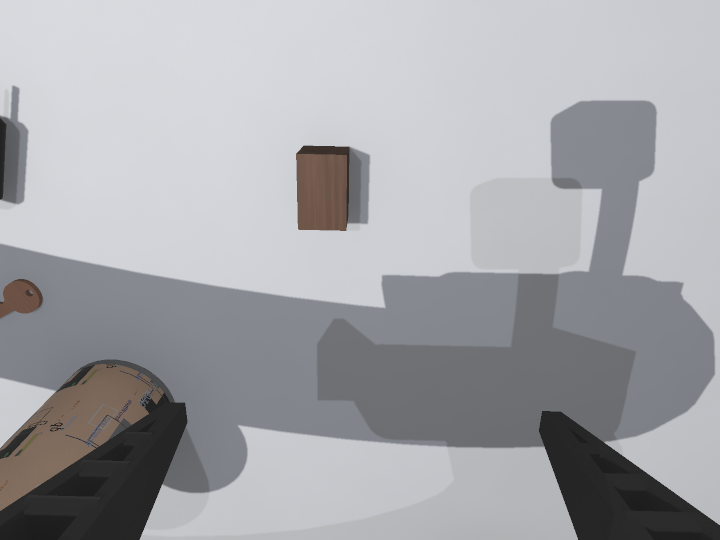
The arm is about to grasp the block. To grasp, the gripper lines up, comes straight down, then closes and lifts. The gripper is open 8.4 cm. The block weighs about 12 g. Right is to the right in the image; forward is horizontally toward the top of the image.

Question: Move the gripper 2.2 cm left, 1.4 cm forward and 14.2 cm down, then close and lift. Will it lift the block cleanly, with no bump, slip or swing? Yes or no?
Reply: Yes

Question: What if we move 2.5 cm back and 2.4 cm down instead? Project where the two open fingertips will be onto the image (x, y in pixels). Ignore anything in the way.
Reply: [223, 432] and [504, 439]

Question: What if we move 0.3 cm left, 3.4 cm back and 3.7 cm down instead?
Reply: [226, 427] and [482, 433]
